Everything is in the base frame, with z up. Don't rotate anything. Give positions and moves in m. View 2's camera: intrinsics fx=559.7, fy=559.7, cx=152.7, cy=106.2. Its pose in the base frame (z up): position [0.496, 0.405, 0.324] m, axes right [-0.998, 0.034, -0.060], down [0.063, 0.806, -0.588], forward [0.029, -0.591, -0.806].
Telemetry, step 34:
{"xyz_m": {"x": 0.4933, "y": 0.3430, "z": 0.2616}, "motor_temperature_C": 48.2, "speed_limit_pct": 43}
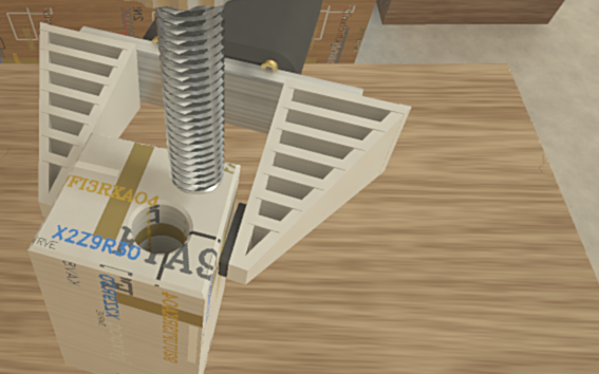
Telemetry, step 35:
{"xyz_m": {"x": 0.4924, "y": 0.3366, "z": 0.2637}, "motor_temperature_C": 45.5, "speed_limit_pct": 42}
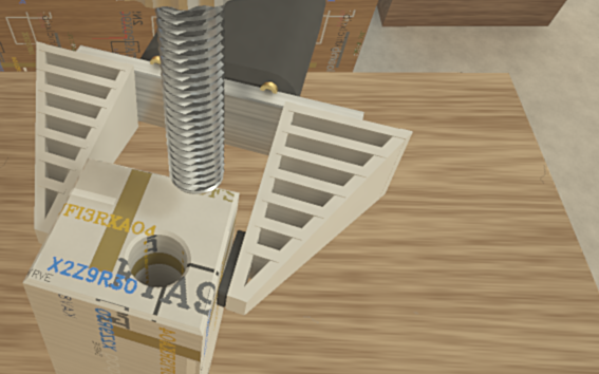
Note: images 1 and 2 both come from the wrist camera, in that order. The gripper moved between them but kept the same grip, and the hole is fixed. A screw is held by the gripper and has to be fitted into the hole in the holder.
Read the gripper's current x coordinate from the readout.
0.4924 m
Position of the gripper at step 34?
{"x": 0.4933, "y": 0.3430, "z": 0.2616}
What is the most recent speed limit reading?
42%
